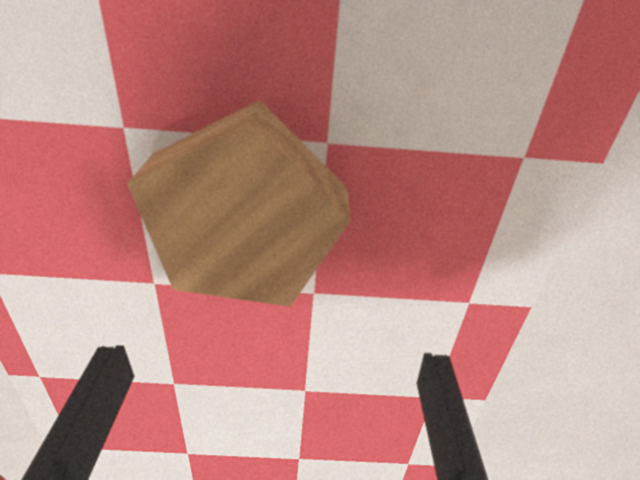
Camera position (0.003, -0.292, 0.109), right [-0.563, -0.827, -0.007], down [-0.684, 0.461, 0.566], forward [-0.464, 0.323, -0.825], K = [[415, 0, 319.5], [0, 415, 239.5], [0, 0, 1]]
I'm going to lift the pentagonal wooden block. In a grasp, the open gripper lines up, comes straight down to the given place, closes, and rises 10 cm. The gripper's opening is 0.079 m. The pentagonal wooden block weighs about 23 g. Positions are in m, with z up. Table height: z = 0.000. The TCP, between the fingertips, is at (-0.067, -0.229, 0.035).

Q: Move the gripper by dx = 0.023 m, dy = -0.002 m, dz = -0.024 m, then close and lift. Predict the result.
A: It's held firmly, and lifts cleanly.

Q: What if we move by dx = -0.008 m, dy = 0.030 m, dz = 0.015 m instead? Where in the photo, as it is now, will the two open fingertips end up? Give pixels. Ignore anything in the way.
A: (55, 460) and (343, 467)

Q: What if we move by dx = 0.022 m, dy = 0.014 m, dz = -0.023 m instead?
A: (70, 277) and (330, 284)

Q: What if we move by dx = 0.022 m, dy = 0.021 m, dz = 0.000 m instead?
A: (12, 344) and (311, 351)

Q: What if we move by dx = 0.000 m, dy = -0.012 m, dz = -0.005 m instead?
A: (167, 330) and (456, 337)

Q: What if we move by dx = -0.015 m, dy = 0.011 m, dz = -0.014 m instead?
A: (160, 364) and (402, 370)

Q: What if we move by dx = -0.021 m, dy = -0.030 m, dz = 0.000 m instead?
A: (266, 361) and (554, 368)
